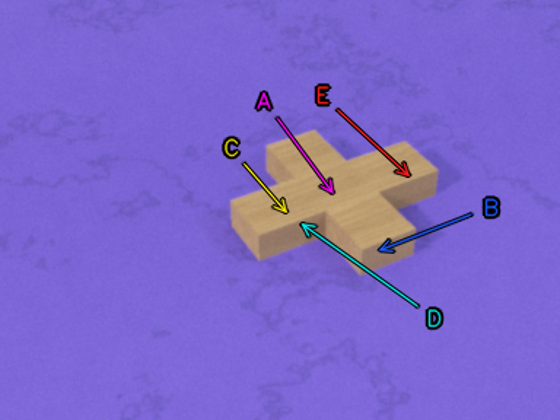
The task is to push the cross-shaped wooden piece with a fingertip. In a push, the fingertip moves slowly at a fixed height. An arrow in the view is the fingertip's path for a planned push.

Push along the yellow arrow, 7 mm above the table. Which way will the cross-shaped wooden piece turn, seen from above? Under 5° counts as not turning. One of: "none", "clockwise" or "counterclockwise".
counterclockwise
